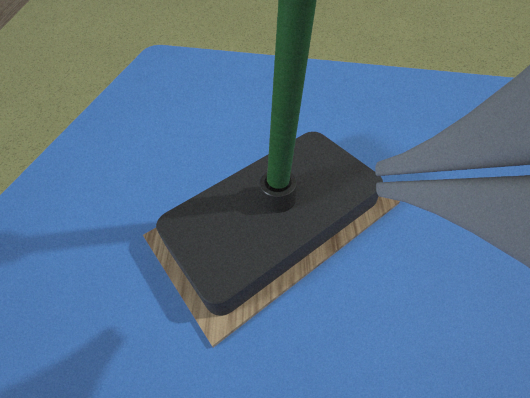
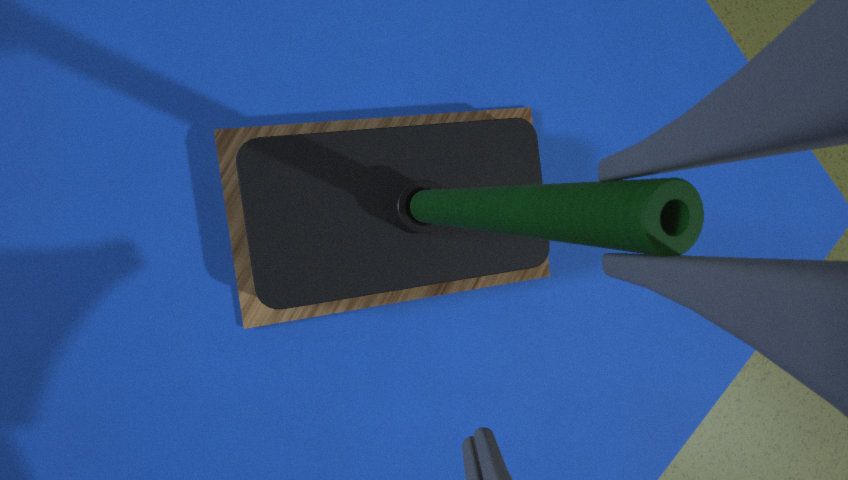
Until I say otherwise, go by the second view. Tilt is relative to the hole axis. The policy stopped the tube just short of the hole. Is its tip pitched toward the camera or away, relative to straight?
Its tip is pitched toward the camera.
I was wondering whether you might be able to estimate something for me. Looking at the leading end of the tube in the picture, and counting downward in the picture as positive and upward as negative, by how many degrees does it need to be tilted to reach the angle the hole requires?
+5°
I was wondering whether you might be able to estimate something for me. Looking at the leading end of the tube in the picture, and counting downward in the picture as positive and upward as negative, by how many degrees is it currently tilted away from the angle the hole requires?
-5°
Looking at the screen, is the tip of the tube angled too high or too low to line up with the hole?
Too high
